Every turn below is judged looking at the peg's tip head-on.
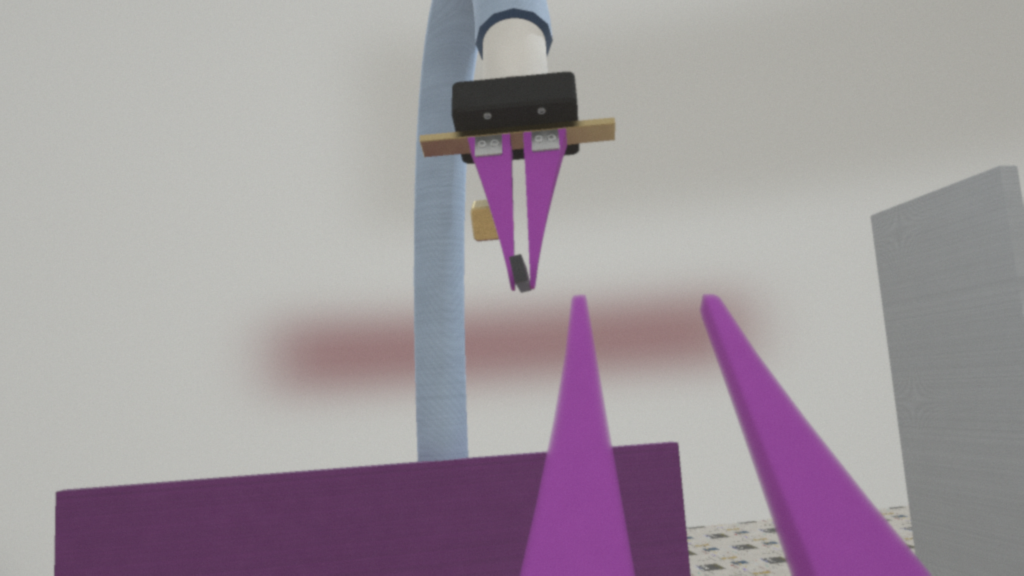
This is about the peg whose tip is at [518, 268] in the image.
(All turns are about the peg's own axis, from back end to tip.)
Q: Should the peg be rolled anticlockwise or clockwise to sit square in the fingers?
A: clockwise
